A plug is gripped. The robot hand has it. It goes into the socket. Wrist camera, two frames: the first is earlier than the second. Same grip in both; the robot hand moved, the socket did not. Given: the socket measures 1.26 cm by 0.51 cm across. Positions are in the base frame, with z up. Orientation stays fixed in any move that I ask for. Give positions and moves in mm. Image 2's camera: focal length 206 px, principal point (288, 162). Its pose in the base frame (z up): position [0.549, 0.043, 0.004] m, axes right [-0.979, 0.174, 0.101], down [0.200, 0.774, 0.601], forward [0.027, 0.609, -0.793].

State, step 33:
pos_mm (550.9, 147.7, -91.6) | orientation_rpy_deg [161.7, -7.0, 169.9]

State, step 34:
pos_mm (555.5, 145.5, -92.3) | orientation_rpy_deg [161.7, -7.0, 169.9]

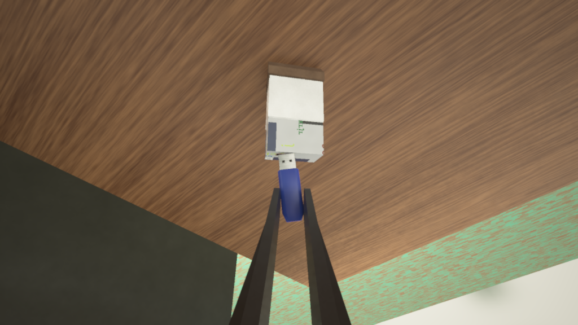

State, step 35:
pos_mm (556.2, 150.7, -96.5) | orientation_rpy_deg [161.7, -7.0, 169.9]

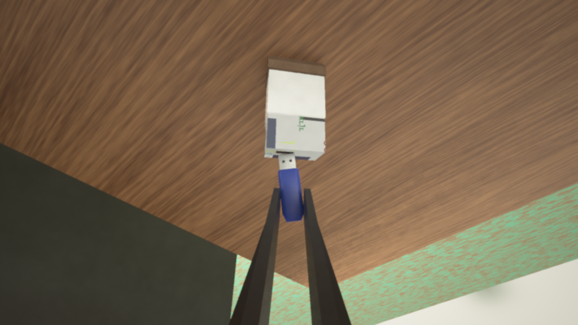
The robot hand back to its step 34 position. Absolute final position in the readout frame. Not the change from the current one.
(555.5, 145.5, -92.3)

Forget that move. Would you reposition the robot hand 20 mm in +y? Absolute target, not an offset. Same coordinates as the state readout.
(556.2, 170.7, -96.5)
